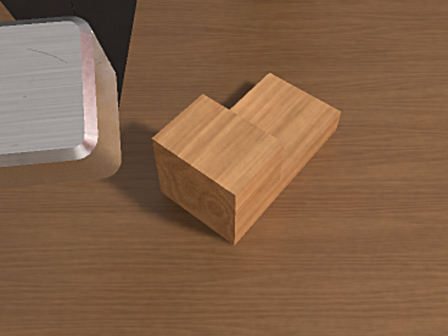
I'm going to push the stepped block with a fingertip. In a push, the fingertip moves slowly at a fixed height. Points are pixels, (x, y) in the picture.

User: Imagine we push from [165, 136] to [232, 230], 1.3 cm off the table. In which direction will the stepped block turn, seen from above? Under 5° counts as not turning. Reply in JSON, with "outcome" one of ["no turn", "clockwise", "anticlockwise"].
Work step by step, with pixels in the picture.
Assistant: In the picture, it goes mostly down.
The center of mass is at [239, 154]. Projected to the push's height, it's at [239, 159].
The push's line passes left of the center of mass.
Pushing down, left of the center of mass, turns it counterclockwise.
Answer: {"outcome": "anticlockwise"}
